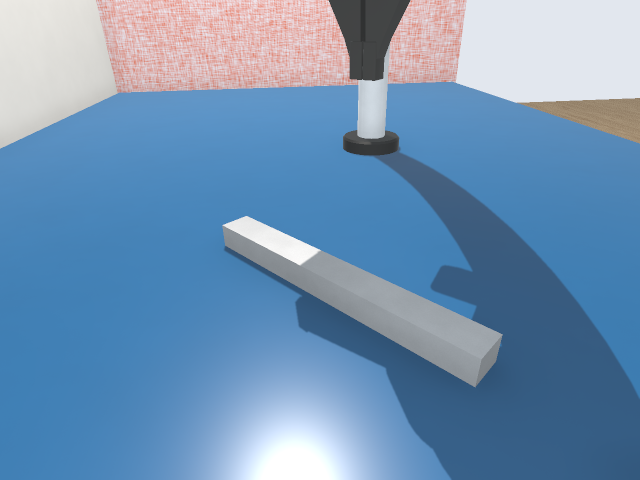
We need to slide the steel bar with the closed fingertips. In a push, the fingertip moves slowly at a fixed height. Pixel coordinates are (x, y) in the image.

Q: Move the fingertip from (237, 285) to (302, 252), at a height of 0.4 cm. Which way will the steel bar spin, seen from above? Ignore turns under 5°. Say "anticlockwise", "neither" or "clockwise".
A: clockwise
